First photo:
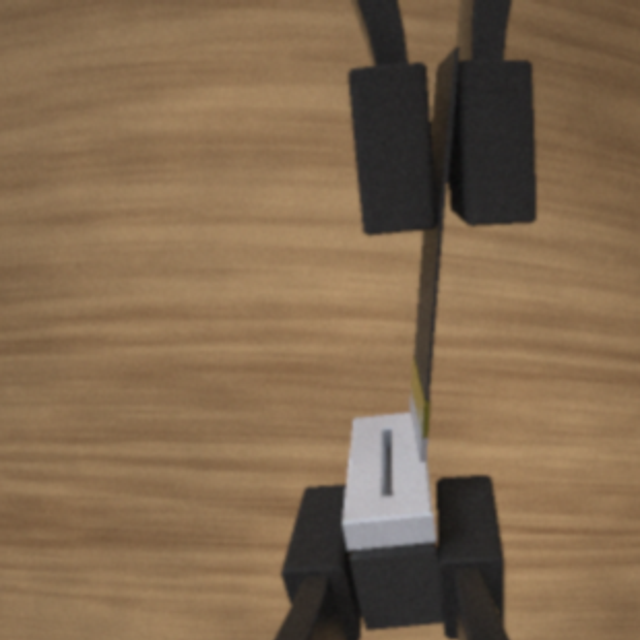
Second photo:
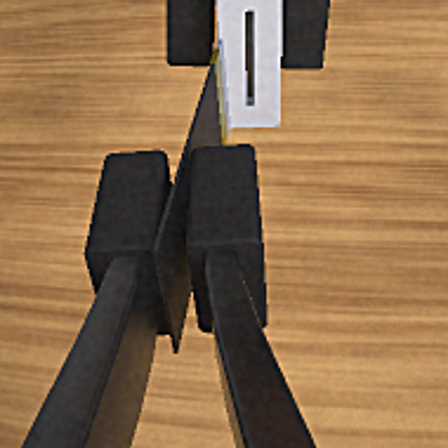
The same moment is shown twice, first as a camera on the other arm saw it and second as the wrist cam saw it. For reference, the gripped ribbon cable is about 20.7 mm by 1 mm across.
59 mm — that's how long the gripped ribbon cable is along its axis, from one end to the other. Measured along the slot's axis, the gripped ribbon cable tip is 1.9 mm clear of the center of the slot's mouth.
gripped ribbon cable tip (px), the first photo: [417, 432]
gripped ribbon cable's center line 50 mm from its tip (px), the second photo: [177, 259]
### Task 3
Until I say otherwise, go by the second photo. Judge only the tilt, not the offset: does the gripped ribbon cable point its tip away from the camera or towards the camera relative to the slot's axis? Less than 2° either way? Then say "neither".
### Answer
neither
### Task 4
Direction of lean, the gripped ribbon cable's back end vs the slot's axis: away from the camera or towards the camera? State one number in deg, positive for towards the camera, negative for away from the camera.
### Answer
-2
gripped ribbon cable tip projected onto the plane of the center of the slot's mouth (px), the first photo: [418, 442]
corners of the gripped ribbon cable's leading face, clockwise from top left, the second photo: [217, 38], [223, 38], [230, 127], [225, 127]
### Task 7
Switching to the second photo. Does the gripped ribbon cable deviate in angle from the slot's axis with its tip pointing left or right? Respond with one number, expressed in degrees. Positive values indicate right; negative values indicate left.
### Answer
8
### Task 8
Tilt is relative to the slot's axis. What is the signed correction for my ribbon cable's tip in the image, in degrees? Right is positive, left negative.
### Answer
-8°
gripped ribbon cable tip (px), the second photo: [224, 84]
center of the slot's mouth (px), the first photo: [387, 458]
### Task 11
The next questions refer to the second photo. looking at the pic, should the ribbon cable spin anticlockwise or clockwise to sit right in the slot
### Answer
clockwise
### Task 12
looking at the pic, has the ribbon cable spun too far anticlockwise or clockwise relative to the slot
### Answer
anticlockwise
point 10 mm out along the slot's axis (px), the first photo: [380, 402]
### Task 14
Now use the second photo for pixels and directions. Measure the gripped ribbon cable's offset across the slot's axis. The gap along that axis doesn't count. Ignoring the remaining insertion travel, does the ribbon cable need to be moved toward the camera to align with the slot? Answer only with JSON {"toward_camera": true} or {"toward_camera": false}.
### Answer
{"toward_camera": true}
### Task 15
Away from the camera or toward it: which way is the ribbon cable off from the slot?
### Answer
away
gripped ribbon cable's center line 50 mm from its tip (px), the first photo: [441, 118]
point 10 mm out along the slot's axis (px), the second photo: [251, 84]
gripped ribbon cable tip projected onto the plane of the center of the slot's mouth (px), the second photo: [224, 80]
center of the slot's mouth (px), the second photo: [249, 60]
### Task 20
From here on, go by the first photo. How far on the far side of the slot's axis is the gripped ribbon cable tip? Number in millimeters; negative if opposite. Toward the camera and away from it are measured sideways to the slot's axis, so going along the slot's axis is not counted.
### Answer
4.1
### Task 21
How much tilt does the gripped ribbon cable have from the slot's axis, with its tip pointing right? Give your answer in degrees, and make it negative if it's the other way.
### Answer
-8
